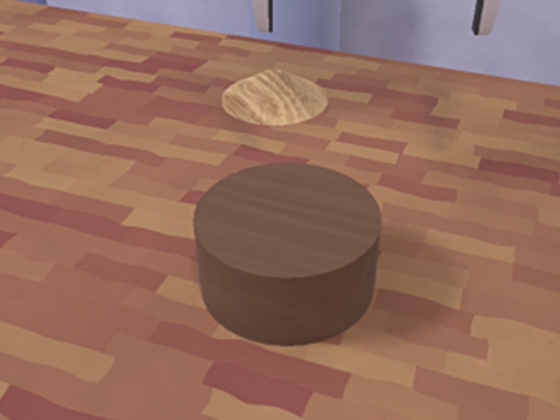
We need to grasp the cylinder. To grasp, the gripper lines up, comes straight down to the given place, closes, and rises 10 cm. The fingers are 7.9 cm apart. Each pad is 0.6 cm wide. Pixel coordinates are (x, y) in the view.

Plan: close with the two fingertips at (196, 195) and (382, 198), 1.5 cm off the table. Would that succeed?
No
